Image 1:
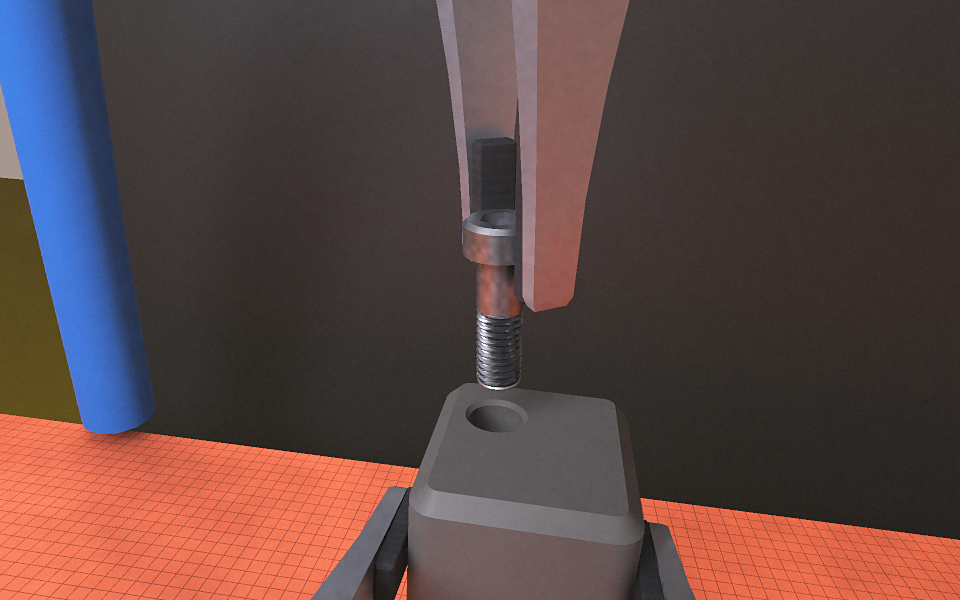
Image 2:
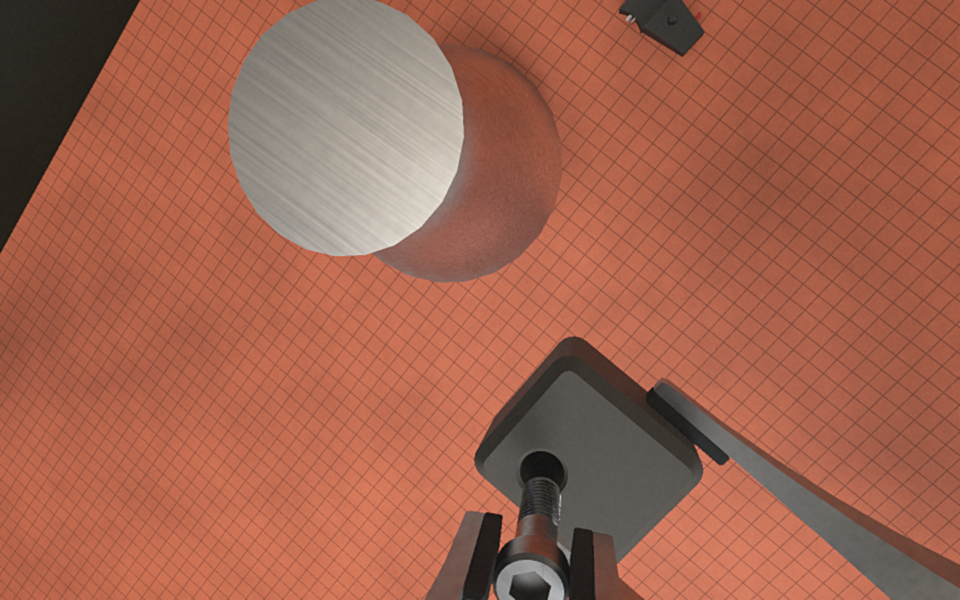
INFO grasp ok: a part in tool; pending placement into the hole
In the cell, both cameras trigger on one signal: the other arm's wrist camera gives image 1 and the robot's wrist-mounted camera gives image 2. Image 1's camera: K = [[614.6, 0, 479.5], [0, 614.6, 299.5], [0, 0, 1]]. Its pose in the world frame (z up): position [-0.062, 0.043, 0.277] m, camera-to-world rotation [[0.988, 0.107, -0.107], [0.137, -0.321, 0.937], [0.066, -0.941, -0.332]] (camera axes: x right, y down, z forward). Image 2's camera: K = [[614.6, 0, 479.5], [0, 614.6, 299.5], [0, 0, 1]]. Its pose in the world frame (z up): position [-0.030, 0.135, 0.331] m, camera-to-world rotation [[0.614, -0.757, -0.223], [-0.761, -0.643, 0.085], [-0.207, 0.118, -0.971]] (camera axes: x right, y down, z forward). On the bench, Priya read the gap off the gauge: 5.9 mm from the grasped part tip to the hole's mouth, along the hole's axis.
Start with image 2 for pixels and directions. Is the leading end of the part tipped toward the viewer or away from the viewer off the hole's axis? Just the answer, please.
toward
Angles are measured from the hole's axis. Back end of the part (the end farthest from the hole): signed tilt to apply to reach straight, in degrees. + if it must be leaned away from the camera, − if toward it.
-5°
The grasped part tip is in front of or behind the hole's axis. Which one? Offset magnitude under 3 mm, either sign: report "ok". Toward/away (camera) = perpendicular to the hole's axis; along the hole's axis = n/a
ok
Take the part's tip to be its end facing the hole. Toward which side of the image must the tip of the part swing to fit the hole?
Right
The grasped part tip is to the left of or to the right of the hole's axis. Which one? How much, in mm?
right, 0.7 mm
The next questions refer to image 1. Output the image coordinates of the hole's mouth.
(496, 415)
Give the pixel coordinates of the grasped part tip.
(498, 379)
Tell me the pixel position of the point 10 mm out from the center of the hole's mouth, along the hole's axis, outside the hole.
(502, 349)
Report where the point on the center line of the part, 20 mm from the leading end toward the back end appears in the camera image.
(501, 236)
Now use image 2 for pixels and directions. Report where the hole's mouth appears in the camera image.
(541, 473)
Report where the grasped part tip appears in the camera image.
(541, 493)
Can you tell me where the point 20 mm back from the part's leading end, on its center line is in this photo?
(531, 577)
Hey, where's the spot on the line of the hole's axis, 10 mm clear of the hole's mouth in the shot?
(535, 501)
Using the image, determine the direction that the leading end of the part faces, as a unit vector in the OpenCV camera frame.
[0.16, -0.22, 0.96]
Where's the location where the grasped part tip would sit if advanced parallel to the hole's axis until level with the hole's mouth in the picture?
(545, 477)
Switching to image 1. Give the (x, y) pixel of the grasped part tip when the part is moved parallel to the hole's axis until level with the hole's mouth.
(495, 418)
